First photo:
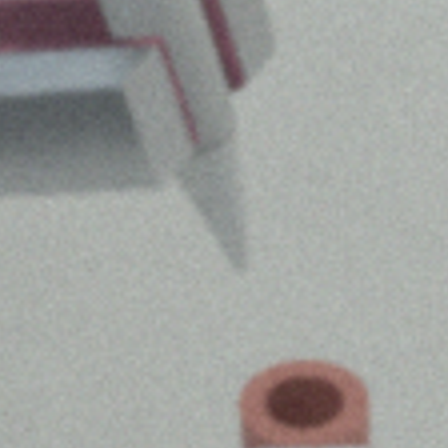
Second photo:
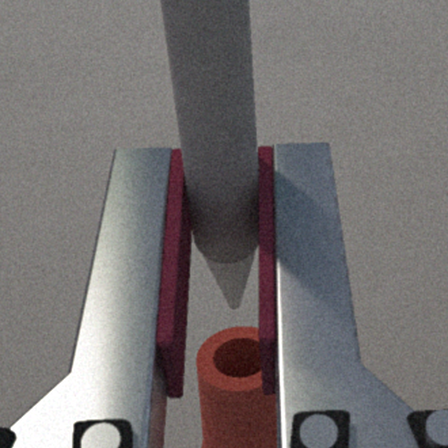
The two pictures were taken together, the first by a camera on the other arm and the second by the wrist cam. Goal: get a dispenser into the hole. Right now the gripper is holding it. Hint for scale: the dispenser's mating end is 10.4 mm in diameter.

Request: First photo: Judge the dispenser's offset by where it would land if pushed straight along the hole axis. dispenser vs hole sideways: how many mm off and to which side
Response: 7.2 mm, left
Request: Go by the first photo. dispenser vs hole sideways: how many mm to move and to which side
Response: 7.2 mm, right
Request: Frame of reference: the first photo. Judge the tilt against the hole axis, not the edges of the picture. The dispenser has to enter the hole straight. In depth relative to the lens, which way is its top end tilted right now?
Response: Away from the lens
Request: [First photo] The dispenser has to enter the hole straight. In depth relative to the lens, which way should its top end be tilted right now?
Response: Toward the lens
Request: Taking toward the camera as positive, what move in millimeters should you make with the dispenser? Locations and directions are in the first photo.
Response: 3.6 mm
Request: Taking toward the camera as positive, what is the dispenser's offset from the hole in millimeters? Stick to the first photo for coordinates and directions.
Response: -3.6 mm
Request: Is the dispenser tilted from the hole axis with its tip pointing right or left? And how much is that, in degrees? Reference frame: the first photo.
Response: 14° right
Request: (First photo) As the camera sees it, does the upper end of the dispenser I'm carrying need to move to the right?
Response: Yes
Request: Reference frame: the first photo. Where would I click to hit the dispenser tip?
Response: [243, 267]
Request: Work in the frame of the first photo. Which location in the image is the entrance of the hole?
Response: [304, 401]
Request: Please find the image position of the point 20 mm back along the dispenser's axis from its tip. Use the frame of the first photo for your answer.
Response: [197, 137]
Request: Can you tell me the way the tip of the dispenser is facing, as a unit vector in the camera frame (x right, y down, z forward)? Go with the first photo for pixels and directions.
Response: [0.29, 0.80, 0.52]
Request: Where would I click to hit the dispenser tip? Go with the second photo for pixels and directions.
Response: [234, 304]
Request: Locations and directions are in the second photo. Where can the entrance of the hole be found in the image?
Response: [240, 357]
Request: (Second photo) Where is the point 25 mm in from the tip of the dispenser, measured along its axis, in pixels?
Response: [226, 219]
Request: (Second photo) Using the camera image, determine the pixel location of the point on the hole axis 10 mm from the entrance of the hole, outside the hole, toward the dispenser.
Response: [238, 319]
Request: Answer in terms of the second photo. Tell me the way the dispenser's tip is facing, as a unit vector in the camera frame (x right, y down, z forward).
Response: [-0.01, 0.71, 0.71]
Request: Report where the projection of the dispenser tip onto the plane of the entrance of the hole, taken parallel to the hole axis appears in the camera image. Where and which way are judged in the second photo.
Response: [239, 387]
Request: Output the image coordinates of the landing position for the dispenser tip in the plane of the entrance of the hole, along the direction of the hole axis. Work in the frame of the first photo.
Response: [250, 387]
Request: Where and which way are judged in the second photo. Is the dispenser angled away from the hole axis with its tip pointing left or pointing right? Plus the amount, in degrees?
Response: 1° right
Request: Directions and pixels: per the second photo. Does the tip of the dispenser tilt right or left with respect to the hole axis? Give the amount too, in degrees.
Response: 1° right
